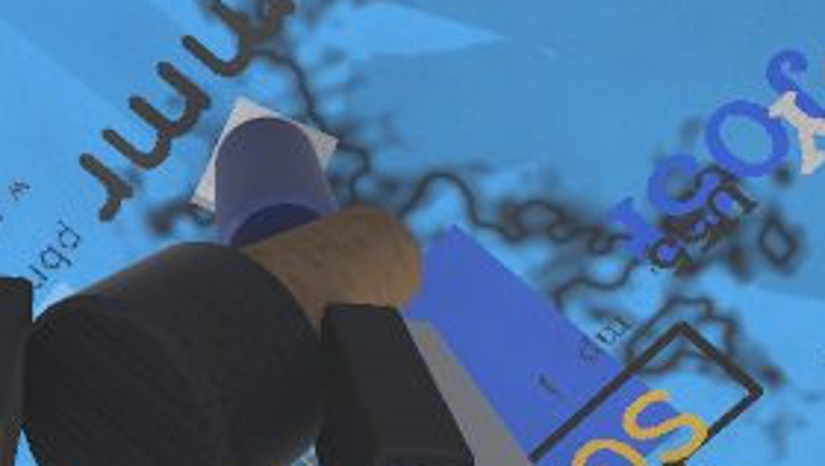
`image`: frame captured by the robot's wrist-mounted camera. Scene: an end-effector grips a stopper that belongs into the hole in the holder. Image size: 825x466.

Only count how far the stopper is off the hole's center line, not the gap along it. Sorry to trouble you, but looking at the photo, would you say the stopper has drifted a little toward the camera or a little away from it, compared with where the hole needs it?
toward
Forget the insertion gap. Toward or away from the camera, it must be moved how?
Away from the camera
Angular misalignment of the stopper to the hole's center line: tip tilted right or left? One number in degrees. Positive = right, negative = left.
34
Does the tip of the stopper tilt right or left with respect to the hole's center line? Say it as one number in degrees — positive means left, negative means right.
-34
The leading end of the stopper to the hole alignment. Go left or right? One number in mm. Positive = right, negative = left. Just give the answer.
-10.3
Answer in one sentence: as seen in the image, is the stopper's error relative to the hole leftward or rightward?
Its error is rightward.
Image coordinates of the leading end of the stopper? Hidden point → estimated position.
(370, 259)
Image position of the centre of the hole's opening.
(285, 260)
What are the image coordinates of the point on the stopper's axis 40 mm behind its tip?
(159, 398)
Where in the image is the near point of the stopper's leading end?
(357, 205)
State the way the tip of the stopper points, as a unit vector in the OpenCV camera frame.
[0.60, -0.25, 0.76]
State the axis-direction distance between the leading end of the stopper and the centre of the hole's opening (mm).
34.0 mm
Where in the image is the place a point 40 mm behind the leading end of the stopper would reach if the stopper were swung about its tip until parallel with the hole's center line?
(435, 409)
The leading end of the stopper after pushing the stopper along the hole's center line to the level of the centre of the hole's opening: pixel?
(338, 187)
